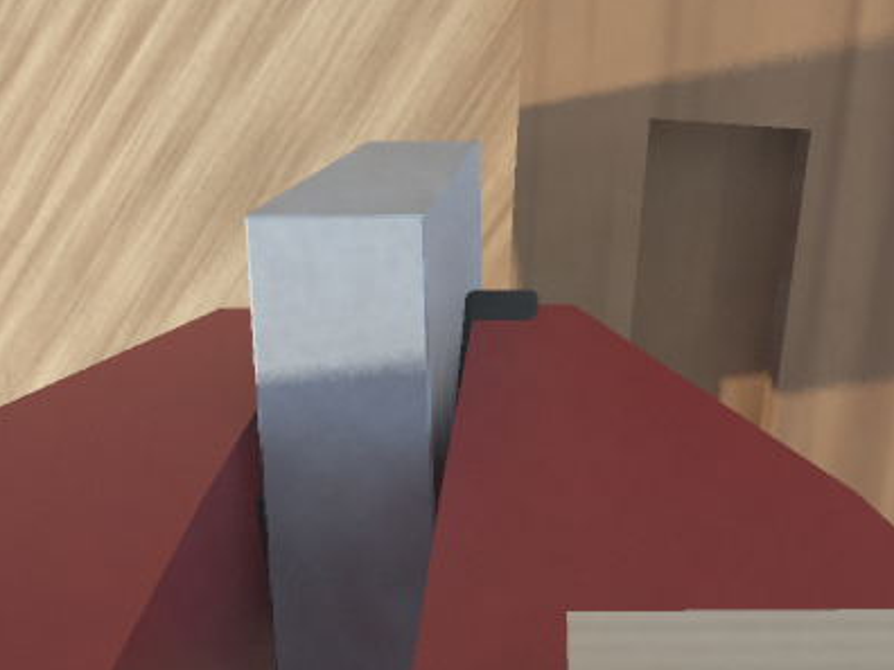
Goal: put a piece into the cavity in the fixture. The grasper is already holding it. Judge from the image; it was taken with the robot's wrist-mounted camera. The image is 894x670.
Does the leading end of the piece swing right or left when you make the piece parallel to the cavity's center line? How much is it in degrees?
Right, 2°
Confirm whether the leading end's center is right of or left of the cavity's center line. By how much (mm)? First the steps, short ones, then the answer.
Leading end at [428, 308], cavity at [710, 306]
Gap along the axis ≈ 8.2 mm
Pushed straight in, it lands at [441, 281]
Its miss has a component of 269.6 px left
Scale that way ≈ 10.95 px/mm
Offset = 269.6 / 10.95 = 24.6 mm
So: Left, 24.6 mm
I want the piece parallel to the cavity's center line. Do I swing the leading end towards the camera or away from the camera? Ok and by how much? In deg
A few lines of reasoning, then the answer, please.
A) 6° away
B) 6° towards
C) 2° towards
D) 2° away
If it were straight, the piece would be seen about 20° from end-on
It's seen about 14° from end-on
Its back end leans 20 - 14 = 6° towards the camera, so its leading end points away from the camera
So: B
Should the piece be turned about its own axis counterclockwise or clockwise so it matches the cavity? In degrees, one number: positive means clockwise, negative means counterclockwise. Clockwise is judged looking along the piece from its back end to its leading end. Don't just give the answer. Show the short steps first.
Across its leading end, its midline runs from [374, 308] to [483, 308]
Matched to the cavity, that would run from [374, 305] to [482, 312]
So it's rolled about 4° counterclockwise
So: 4
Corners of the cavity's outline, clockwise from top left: [649, 118], [811, 129], [765, 477], [618, 465]
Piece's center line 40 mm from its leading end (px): [352, 467]
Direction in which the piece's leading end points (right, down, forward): [0.02, -0.25, 0.97]
